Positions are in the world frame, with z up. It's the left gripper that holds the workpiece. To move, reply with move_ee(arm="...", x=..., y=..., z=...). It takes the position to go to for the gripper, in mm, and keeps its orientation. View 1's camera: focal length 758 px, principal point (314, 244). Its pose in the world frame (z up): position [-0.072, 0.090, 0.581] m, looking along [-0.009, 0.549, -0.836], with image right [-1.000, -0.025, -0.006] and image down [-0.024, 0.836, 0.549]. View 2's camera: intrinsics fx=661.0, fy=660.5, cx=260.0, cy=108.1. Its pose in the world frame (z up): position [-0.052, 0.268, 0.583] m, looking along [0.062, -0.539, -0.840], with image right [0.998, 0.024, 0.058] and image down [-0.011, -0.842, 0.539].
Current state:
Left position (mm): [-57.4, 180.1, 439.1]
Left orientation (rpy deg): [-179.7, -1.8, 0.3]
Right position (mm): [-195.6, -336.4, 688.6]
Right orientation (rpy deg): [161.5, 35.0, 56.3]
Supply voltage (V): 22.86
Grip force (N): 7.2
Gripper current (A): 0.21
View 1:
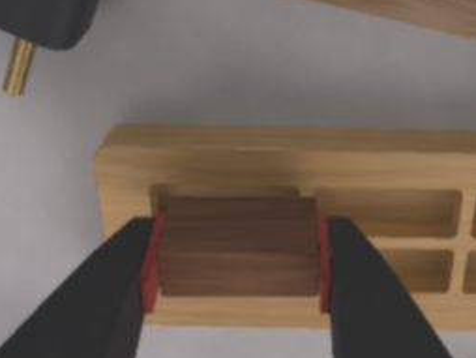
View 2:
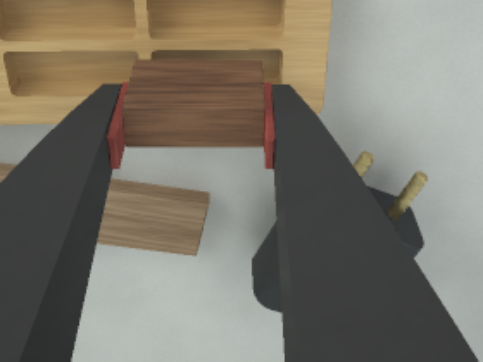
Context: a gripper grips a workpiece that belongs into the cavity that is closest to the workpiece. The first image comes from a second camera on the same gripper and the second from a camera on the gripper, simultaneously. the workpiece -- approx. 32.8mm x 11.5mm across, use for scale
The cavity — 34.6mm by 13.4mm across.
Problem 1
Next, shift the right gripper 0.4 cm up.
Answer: move_ee(arm="right", x=-195.6, y=-336.4, z=692.6)
